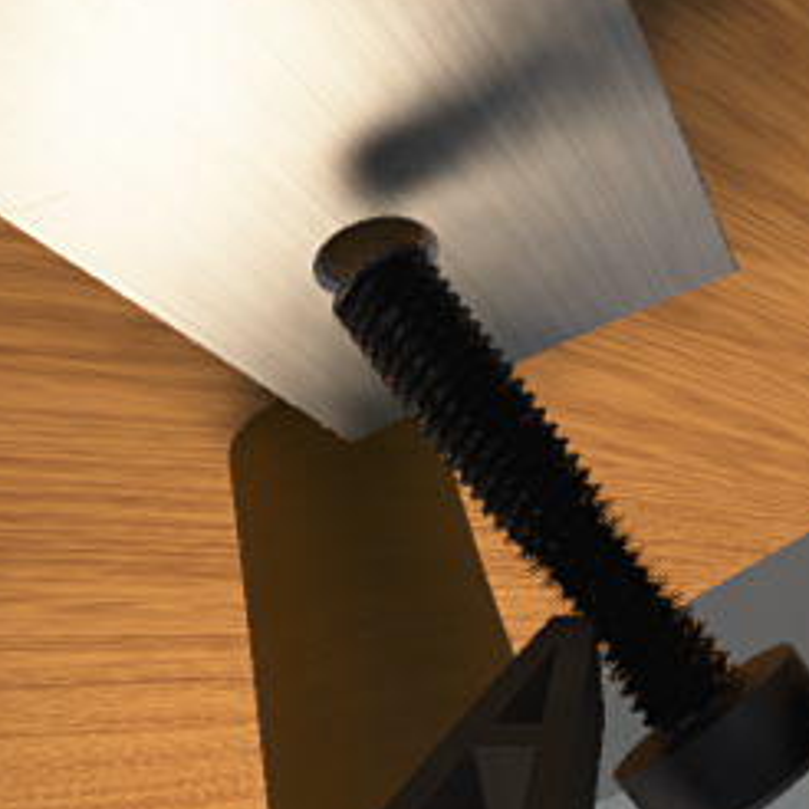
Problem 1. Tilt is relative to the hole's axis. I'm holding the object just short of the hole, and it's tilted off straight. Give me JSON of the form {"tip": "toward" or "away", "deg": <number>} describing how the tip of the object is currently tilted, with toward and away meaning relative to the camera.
{"tip": "toward", "deg": 15.3}
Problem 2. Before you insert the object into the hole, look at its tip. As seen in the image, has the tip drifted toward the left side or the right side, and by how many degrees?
The left side, 22.9 degrees
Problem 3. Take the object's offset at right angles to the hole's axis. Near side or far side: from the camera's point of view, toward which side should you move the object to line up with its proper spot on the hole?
Far side
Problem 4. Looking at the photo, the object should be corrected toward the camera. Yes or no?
No
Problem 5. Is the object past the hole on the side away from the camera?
No
